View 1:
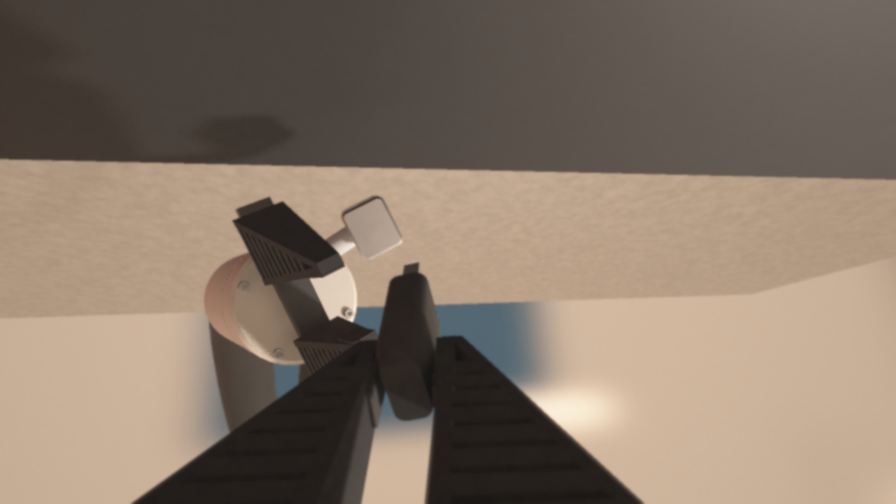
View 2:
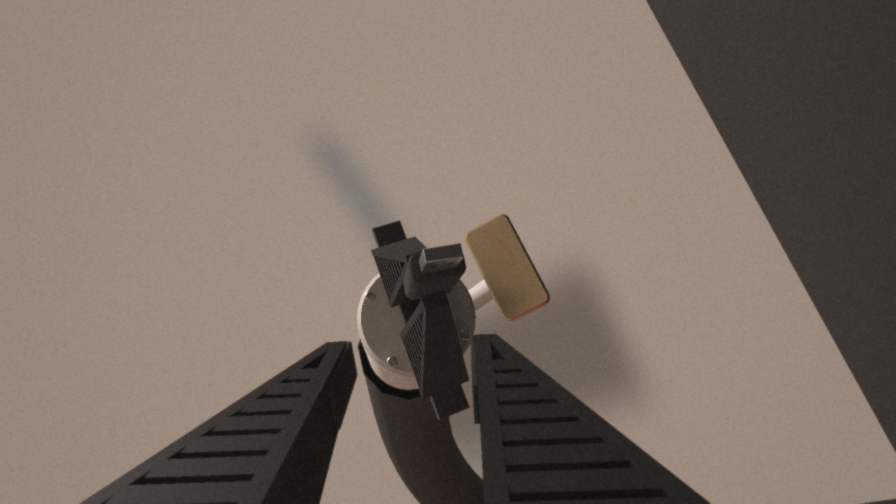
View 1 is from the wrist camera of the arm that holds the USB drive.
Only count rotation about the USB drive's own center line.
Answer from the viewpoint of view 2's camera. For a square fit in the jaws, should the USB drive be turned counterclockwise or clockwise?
Counterclockwise
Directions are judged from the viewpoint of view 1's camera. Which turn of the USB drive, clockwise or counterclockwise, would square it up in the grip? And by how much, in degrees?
Clockwise, 8 deg
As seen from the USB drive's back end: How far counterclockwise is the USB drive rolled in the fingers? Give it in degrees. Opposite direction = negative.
8
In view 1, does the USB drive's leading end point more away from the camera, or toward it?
Away
